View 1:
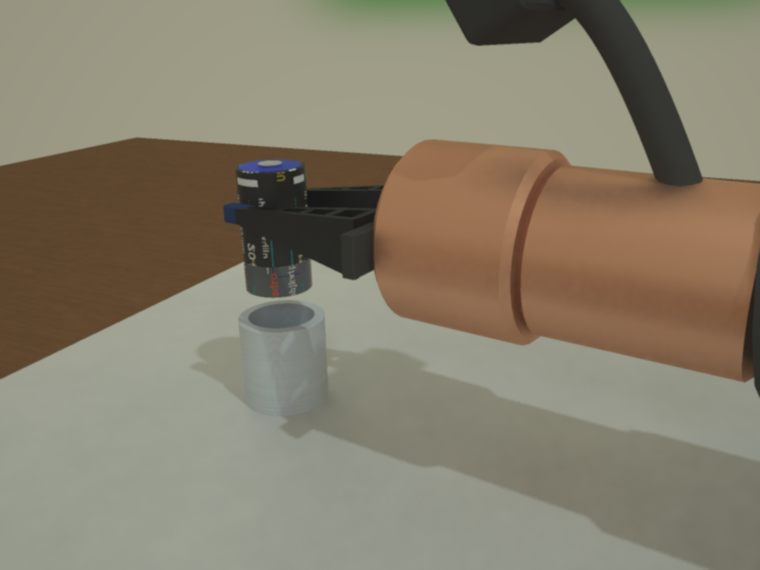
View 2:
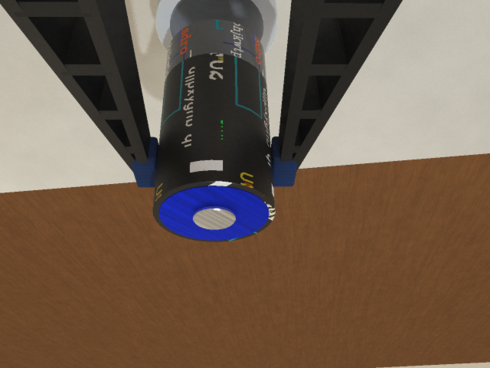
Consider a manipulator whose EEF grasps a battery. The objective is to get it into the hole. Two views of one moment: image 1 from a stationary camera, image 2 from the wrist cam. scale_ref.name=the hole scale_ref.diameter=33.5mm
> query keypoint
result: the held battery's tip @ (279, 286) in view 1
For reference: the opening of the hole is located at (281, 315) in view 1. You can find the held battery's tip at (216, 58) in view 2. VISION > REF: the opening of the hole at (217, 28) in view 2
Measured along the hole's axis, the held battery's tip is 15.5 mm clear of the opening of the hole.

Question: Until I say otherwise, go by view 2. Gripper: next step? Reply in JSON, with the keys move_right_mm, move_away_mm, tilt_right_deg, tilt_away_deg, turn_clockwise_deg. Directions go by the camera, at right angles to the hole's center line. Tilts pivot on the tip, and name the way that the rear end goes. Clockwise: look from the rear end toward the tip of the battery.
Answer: {"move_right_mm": 0.0, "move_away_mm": 0.0, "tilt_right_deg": 0, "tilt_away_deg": 0, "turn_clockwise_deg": 0}
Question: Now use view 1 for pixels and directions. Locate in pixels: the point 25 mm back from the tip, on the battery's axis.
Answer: (275, 238)
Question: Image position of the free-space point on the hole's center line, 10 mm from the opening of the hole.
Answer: (280, 296)
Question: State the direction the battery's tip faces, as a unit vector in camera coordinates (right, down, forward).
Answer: [0.03, 0.94, 0.34]
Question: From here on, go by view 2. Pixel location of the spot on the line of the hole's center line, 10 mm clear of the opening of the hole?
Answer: (216, 47)
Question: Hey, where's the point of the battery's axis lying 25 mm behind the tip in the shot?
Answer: (215, 114)
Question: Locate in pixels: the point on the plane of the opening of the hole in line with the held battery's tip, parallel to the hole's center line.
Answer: (217, 28)
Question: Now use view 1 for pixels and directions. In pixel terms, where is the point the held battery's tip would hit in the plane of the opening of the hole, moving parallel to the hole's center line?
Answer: (281, 315)
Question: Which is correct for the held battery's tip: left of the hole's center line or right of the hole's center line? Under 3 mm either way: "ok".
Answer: ok
